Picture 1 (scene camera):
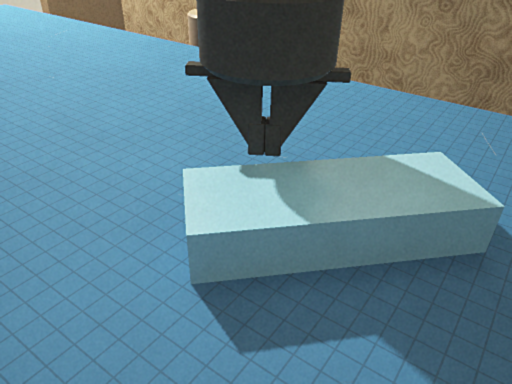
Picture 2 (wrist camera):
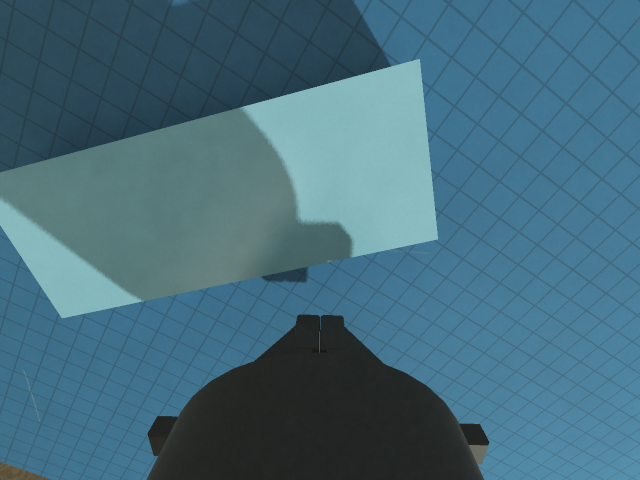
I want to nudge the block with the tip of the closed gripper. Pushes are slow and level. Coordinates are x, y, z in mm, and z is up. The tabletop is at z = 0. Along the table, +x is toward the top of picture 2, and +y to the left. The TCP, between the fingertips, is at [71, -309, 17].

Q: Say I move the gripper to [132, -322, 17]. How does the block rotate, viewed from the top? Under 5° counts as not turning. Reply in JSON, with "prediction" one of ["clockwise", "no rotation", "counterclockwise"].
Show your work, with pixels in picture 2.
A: The push goes from [320, 326] to [356, 184].
In picture 2, it goes mostly up.
The center of mass is at [223, 200].
The push's line passes right of the center of mass.
Pushing up, right of the center of mass, turns it counterclockwise.
Answer: {"prediction": "counterclockwise"}

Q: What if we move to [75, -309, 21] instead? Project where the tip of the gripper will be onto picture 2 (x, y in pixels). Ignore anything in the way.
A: [319, 324]

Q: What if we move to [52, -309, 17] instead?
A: [320, 359]

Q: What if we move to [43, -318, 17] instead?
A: [339, 375]
